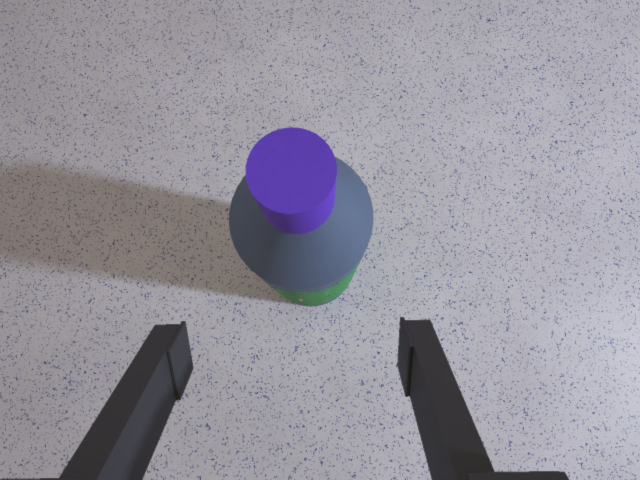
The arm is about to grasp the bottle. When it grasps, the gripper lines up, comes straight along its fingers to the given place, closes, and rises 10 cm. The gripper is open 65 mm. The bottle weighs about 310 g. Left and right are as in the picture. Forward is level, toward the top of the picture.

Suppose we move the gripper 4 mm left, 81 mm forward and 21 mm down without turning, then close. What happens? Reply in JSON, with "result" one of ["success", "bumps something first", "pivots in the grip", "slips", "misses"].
{"result": "success"}

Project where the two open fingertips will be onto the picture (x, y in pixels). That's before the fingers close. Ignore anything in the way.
(210, 134) and (372, 131)

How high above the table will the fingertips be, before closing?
144 mm

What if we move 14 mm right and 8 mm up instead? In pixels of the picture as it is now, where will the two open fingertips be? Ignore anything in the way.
(230, 345) and (452, 341)

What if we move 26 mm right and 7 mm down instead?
(274, 344) and (473, 340)

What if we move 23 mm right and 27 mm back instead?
(261, 439) and (479, 436)

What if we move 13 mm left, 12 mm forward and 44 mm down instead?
(194, 313) and (349, 310)

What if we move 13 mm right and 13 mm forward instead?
(233, 301) and (437, 297)

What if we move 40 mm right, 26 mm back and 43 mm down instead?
(320, 408) and (484, 406)

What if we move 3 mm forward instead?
(190, 336) and (398, 332)

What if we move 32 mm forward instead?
(196, 244) and (394, 240)
